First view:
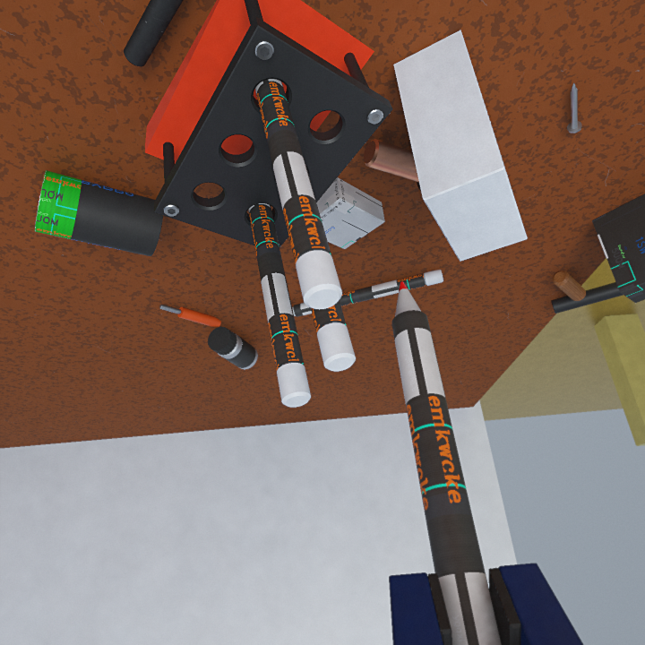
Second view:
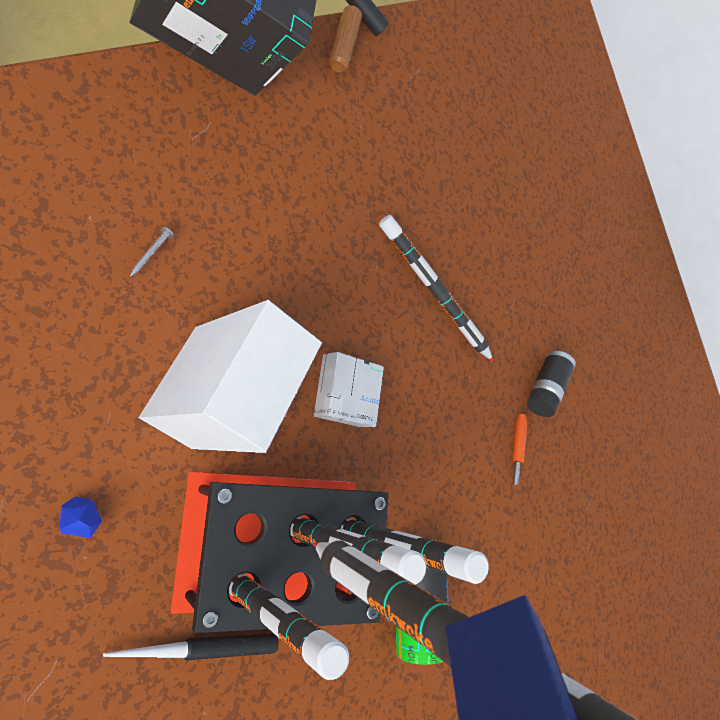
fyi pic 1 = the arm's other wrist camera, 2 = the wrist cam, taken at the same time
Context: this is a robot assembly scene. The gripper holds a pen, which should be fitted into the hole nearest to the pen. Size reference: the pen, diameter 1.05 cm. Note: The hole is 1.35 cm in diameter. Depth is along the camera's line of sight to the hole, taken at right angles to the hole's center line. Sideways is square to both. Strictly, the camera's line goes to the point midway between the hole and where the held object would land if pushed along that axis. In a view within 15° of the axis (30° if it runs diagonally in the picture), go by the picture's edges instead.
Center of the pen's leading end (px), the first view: (401,282)
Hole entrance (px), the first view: (326,127)
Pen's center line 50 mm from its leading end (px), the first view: (431,432)
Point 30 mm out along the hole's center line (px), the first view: (343,175)
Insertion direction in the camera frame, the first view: [-0.20, -0.80, 0.56]
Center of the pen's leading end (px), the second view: (315,543)
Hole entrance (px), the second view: (251,528)
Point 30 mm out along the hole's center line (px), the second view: (272,538)
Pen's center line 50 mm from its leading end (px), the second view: (401,602)
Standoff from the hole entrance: 82.9 mm
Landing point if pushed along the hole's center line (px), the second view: (244,516)
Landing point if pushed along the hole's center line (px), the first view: (342,125)

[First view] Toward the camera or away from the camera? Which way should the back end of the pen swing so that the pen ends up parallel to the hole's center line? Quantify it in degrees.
Away, 4.2°

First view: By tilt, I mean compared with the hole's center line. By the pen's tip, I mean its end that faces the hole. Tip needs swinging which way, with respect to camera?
Toward the camera.

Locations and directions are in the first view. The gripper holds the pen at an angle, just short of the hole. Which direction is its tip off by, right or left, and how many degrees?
Right, 7.2 degrees

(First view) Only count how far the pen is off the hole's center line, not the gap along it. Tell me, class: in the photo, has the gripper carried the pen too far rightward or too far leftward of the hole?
It has carried it too far rightward.

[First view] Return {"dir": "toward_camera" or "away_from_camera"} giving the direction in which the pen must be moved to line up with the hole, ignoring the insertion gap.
{"dir": "toward_camera"}

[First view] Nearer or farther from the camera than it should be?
farther

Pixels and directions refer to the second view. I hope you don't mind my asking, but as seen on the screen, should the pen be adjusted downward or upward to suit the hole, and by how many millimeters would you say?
Downward, 3.9 mm

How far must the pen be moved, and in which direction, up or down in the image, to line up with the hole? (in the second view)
3.9 mm down
